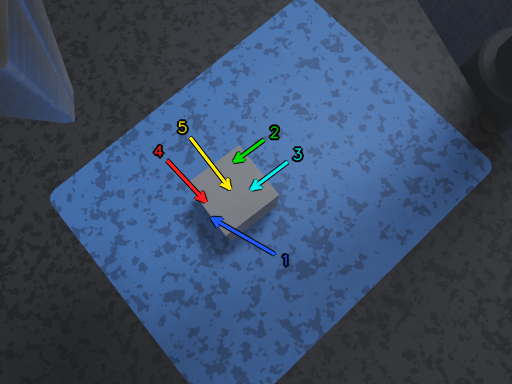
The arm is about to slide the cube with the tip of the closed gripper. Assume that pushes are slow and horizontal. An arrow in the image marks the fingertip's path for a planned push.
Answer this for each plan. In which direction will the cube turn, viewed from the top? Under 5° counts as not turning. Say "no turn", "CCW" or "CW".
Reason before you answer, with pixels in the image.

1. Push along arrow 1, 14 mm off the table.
Center of mass: (235, 195)
Path: (273, 253) to (212, 218)
Looking along the push, its line passes 26 mm left of the center of mass.
Pushing on the left turns it clockwise.
Answer: CW
